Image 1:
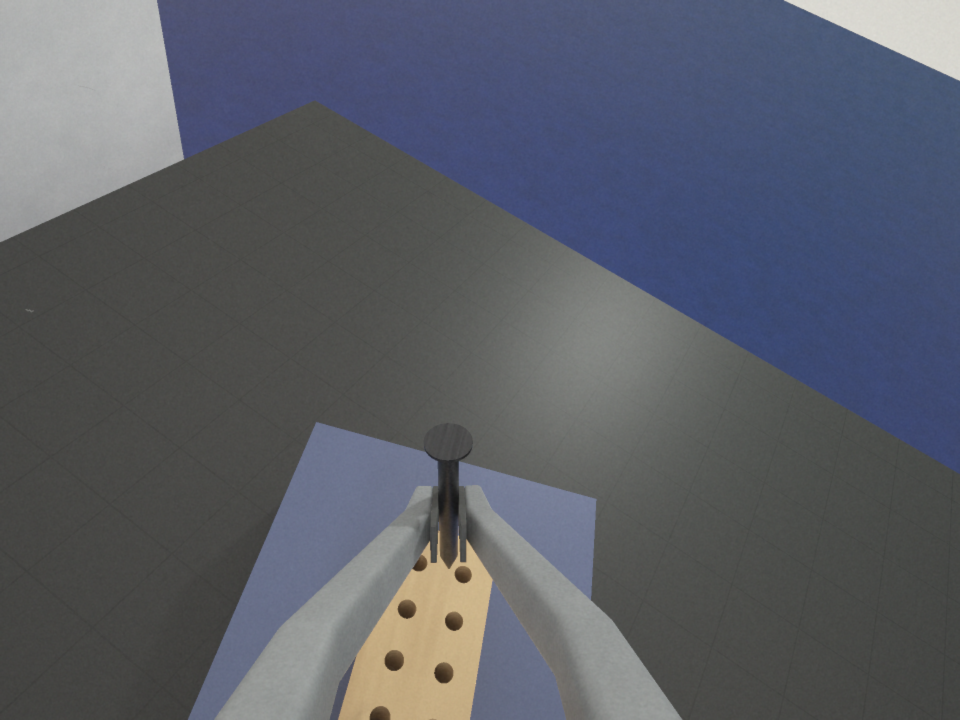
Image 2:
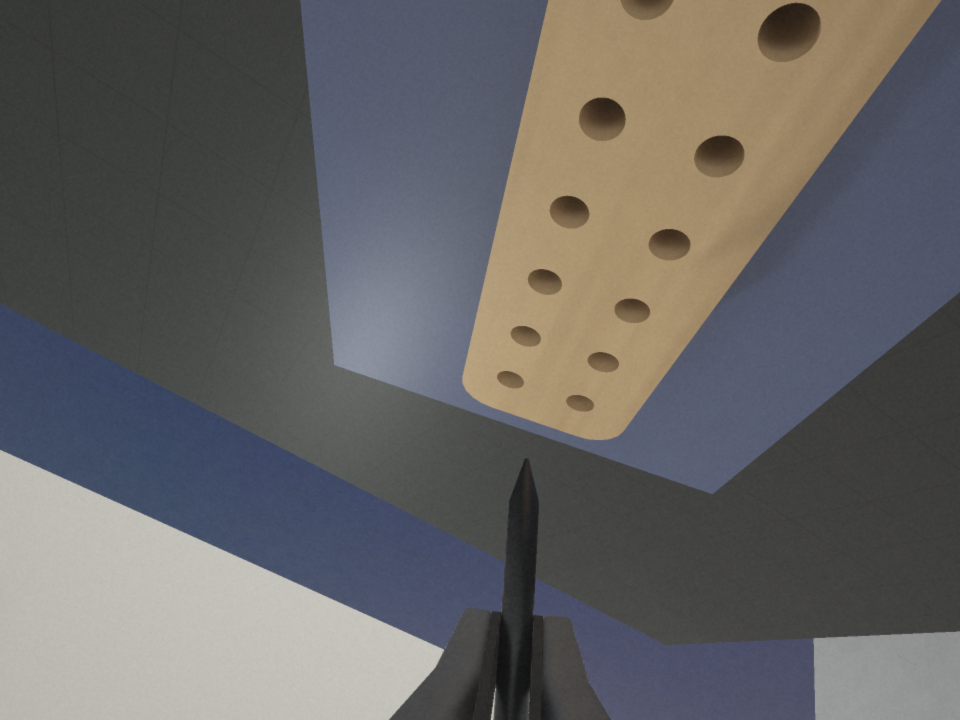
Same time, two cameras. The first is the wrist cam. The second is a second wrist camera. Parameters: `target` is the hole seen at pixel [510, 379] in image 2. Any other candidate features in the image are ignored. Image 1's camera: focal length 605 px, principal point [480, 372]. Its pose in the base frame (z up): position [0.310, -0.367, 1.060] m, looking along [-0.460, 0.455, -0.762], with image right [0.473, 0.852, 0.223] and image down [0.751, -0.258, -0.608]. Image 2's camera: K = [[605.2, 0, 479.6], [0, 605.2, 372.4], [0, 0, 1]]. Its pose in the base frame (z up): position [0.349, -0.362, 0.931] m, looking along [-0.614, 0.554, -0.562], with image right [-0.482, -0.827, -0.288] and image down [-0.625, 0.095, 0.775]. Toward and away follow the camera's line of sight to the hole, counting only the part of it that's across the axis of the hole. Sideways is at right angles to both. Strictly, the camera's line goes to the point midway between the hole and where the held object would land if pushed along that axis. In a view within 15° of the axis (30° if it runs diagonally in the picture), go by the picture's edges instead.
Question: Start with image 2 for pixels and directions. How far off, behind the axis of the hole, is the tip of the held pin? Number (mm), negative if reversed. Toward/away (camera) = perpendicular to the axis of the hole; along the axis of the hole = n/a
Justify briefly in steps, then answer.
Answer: Image 2: tip at [526, 458], hole at [510, 379]
Image 1: tip at [448, 567], hole at [463, 574]
Let g be the gap along the axis, d the offset away from image 2's camera, and s the offset to the right in image 2
s ≈ 7.9 mm
In image 2 it looks 13.2 mm out along the axis: 0.82 g + 0.57 d - 0.02 s = 13.2
In image 1 it looks -0.6 mm out along the axis: 0.39 g + 0.86 d - 0.33 s = -0.6
Solving: g = 21.4 mm, d = -7.4 mm
Answer: -7.4
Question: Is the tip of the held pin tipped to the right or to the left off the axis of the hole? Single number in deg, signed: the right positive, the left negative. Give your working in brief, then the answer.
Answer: Tip at [526, 458]
30 mm back along its center line: [516, 630]
If it were straight, that would be at [481, 618]
The difference has a component of 38.5 px to the right
At about 6.16 px/mm, that's 38.5 / 6.16 = 6.2 mm
Its tail end leans asin(6.2 / 30) = 12° that way, so its tip points to the left
Answer: -12
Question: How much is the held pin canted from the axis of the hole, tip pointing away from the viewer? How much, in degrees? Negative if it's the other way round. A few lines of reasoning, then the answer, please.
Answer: If it were straight, the held pin would be seen about 62° from end-on
It's seen about 71° from end-on
Its tail end leans 71 - 62 = 9° away from the viewer, so its tip points toward the viewer
Answer: -9
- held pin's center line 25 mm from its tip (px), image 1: [448, 521]
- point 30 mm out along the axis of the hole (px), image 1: [482, 540]
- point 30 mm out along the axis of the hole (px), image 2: [469, 502]
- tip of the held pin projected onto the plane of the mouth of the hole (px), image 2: [551, 371]
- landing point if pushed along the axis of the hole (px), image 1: [437, 590]
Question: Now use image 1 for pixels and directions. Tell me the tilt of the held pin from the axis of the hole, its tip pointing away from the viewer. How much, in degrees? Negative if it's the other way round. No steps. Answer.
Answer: -4
